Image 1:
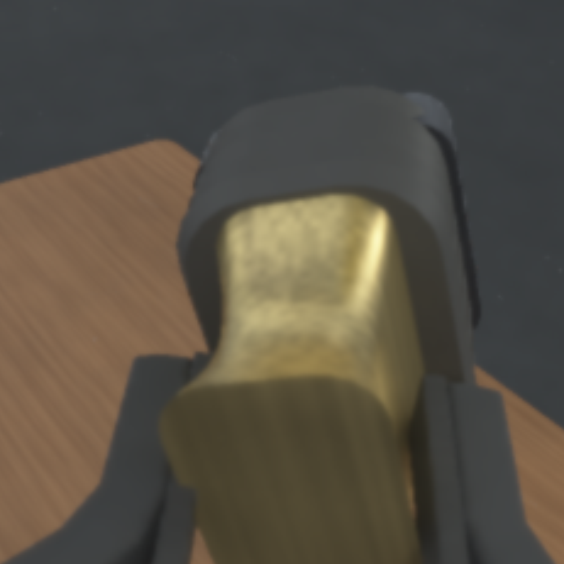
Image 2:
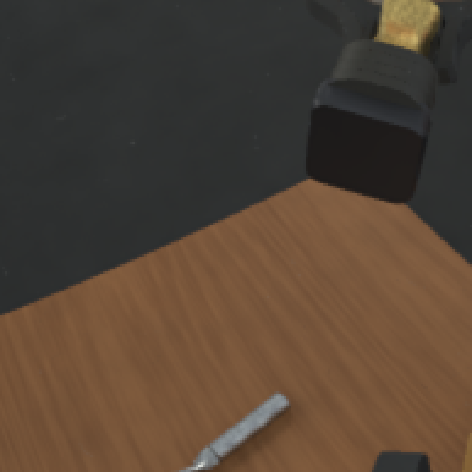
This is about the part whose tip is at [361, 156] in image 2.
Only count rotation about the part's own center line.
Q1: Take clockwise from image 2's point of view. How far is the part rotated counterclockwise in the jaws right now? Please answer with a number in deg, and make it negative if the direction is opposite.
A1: -19.2
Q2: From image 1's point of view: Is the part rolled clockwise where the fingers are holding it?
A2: No
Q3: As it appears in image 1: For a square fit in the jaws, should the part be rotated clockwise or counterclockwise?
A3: Clockwise
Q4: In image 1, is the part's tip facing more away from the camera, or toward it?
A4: Away
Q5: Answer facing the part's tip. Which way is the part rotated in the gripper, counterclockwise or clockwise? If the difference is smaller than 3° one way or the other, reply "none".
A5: Clockwise
